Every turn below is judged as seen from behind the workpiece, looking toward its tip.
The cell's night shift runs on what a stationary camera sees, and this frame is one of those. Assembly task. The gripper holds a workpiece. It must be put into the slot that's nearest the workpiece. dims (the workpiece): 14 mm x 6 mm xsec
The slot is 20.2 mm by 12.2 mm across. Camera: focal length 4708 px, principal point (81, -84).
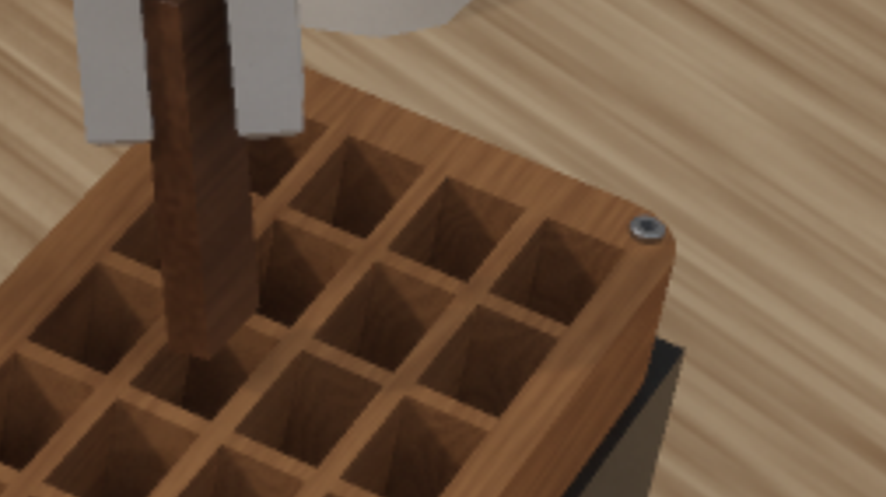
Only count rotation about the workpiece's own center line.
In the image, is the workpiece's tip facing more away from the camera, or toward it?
Away
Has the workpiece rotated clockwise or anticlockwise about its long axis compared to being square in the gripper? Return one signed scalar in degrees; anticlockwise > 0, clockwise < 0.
-27
